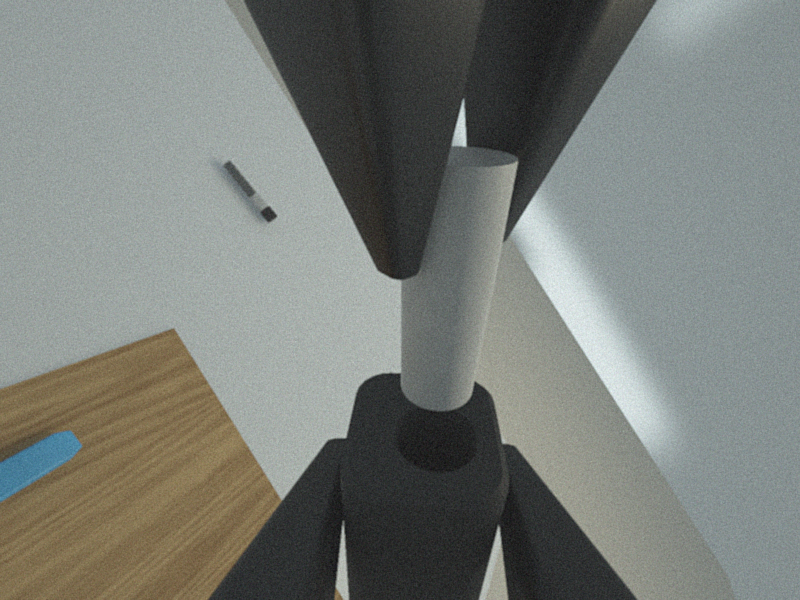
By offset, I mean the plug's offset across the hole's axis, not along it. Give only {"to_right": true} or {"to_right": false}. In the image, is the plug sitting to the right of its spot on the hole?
{"to_right": false}
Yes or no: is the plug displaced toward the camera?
No
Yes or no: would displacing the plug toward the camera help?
Yes
